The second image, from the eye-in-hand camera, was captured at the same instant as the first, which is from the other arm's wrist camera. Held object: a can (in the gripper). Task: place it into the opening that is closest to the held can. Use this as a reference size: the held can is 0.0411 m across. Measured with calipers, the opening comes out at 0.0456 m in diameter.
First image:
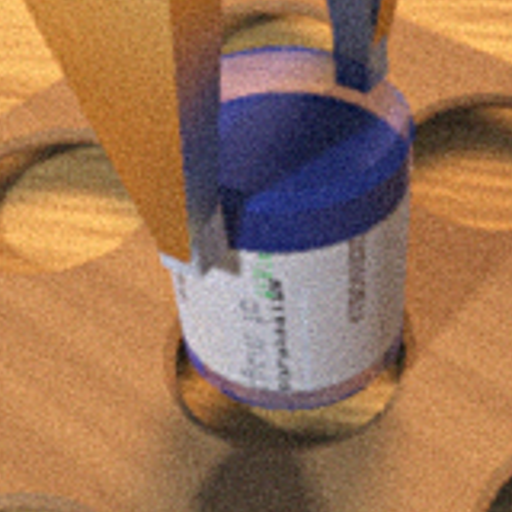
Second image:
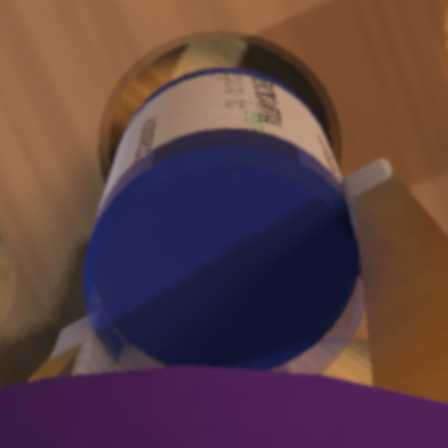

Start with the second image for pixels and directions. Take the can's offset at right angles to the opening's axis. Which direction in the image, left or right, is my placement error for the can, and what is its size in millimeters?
Right, 1.0 mm
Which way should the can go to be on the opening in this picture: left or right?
left
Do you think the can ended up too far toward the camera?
No
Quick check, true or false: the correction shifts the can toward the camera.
True
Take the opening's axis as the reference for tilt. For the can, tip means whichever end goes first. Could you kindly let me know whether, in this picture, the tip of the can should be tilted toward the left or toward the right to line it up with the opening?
The tip should be tilted toward the right.
